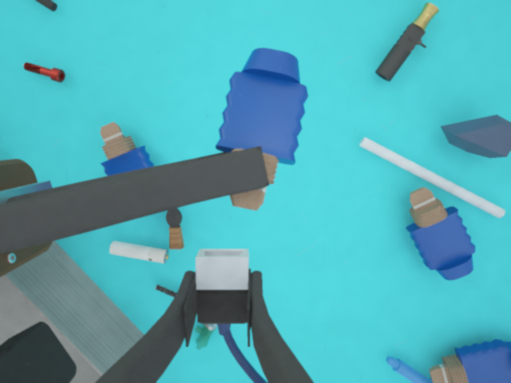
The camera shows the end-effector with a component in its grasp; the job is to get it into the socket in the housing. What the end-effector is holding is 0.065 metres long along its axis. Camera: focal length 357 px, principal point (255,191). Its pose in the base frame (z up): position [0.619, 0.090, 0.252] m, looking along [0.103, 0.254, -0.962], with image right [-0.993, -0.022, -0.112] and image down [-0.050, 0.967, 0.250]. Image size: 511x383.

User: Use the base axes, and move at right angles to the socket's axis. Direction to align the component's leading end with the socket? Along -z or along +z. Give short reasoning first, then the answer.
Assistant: Move right ≈ -9.1 mm, along [-0.98, -0.02, -0.17]
Move to the far side ≈ -2.7 mm, along [0.17, 0.09, -0.98]
z: -9.1 × -0.17 + -2.7 × -0.98 = 4.2 mm
Final answer: +z

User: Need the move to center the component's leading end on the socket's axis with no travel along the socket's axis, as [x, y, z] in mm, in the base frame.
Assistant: [8.5, -0.1, 4.2]

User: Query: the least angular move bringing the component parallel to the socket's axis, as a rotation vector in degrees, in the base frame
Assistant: [-16, -1, 10]

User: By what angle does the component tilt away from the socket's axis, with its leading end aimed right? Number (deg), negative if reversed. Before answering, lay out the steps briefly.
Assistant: Leading end at (244,208)
50 mm back along its center line: (267,93)
If it were straight, that would be at (244,83)
The difference has a component of 25.5 px right
At about 2.43 px/mm, that's 25.5 / 2.43 = 10.5 mm
Its back end leans asin(10.5 / 50) = 12° that way, so its leading end points left
Final answer: -12

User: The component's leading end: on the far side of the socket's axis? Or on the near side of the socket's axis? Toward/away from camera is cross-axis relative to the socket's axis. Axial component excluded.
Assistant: far side

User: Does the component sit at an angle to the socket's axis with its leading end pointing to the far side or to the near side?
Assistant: near side

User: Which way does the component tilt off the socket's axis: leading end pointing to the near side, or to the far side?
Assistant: near side
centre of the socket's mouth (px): (223,252)
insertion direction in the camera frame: [0.00, 0.99, 0.16]
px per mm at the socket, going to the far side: 0.8
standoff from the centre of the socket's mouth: 18.0 mm
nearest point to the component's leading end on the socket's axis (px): (222,210)
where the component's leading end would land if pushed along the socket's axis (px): (244,250)
